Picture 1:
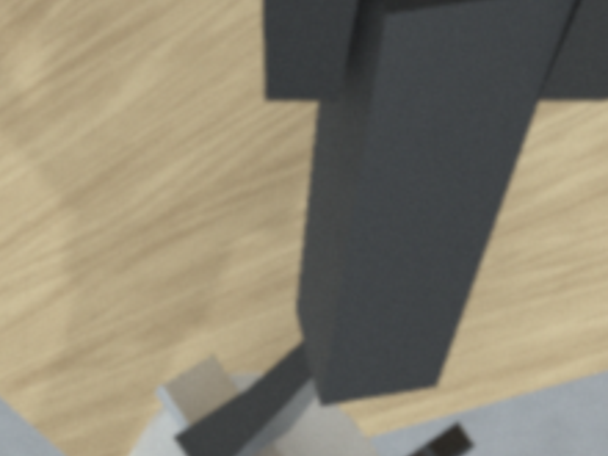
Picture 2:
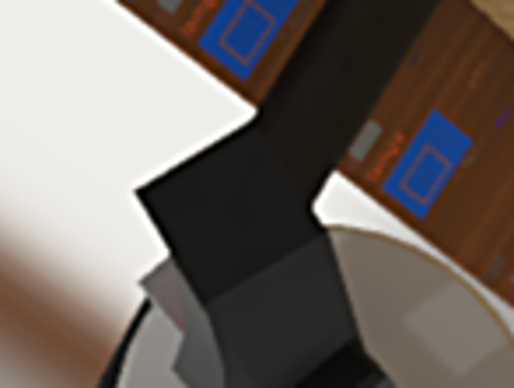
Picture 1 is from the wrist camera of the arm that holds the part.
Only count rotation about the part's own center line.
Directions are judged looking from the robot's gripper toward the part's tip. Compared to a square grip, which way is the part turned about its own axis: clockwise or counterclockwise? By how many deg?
Counterclockwise, 10°
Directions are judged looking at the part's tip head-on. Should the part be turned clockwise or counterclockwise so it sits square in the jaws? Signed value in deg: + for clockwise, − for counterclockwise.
-10
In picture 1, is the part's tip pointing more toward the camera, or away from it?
Away
